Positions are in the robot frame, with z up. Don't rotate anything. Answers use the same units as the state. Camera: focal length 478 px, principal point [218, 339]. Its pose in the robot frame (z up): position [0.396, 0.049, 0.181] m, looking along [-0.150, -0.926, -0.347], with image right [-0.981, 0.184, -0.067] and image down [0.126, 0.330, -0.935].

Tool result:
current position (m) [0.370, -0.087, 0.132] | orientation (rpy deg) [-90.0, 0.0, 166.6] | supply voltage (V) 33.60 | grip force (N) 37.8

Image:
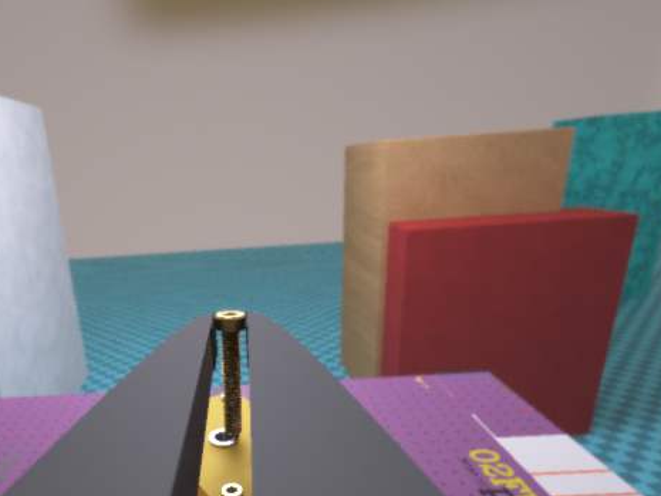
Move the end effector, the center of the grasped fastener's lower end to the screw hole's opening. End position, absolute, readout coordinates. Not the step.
[0.373, -0.086, 0.132]
